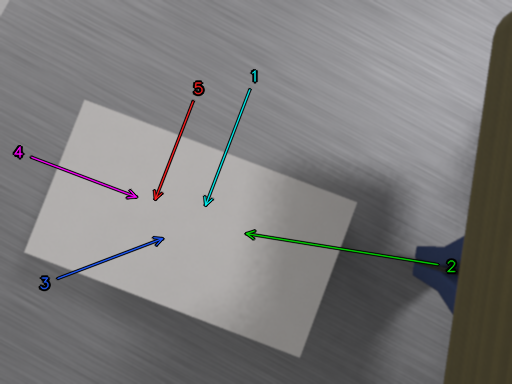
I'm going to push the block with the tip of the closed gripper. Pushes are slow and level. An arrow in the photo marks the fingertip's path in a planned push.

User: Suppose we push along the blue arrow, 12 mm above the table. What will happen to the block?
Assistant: It slides, and turns clockwise by about 20° (seen from above).
